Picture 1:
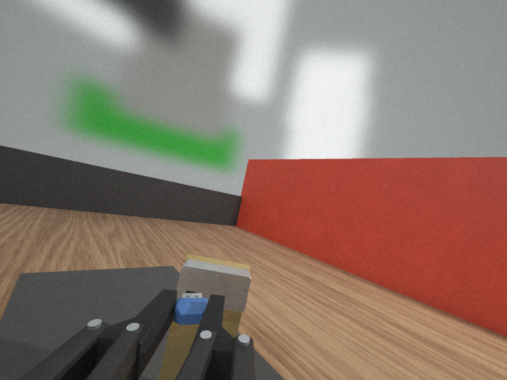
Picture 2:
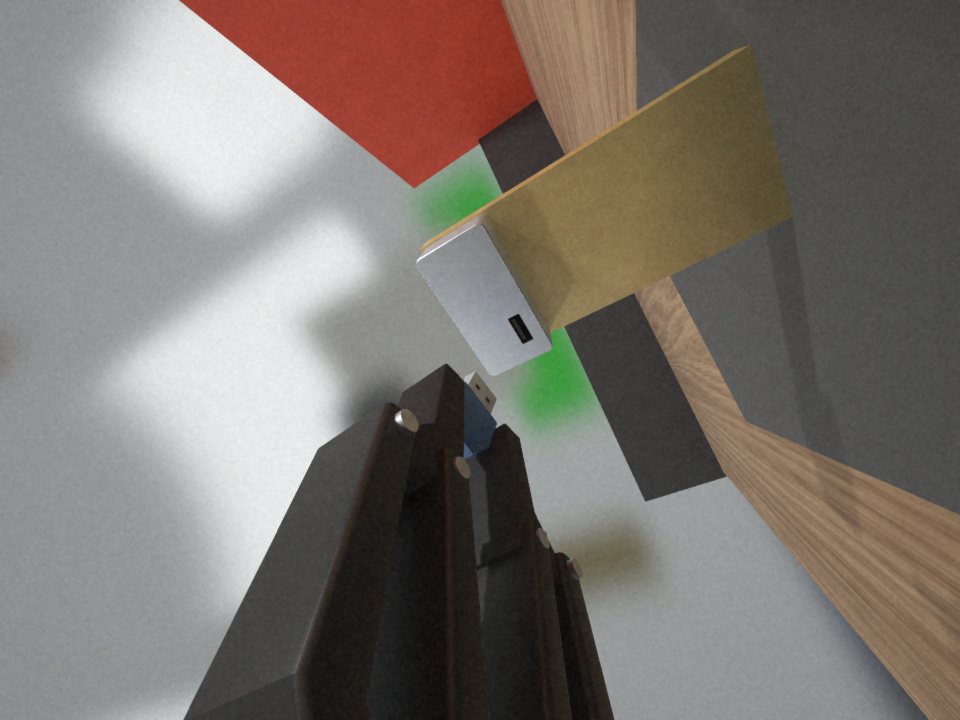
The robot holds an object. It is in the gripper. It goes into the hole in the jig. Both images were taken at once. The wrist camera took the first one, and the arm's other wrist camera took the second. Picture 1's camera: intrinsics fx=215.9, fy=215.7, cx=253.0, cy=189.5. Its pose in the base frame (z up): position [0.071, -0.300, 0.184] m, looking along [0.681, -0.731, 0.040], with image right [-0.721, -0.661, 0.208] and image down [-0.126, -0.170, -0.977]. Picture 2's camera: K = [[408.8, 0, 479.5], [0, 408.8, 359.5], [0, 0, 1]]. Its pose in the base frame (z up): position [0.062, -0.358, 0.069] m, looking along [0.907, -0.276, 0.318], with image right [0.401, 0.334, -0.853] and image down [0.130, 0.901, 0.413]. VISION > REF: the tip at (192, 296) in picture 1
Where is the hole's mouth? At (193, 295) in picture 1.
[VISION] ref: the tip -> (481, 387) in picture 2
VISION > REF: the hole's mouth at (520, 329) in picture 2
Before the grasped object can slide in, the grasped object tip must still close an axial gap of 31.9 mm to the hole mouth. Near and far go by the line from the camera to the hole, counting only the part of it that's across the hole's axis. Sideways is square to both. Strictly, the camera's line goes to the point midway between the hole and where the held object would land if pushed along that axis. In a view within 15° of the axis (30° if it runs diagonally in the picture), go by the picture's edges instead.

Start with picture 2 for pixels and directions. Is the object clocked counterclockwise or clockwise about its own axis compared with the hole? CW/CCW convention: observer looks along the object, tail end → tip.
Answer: Counterclockwise
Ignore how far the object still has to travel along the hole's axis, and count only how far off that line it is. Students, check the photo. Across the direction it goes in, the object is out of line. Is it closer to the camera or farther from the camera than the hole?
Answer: Farther
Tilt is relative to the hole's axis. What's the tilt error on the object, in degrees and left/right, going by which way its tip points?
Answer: 9° right
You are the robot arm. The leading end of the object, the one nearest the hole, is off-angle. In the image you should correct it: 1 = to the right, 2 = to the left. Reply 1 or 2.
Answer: 2
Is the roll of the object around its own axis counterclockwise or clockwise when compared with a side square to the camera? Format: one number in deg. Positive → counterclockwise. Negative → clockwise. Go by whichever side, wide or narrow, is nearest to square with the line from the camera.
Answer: -31
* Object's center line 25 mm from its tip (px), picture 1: (191, 314)
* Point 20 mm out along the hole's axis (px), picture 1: (188, 308)
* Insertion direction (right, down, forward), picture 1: [-0.11, 0.02, 0.99]
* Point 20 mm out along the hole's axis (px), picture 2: (521, 354)
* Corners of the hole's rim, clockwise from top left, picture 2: (507, 319), (518, 313), (533, 339), (522, 344)
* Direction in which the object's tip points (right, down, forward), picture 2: [0.24, -0.43, 0.87]
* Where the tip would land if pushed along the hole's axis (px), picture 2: (487, 342)
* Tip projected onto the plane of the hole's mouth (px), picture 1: (199, 277)
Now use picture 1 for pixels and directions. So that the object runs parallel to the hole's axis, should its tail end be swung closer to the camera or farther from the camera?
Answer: Farther
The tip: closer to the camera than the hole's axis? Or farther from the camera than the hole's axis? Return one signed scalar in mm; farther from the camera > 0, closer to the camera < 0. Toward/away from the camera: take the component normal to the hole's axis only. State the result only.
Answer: -14.2
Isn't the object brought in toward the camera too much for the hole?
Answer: Yes
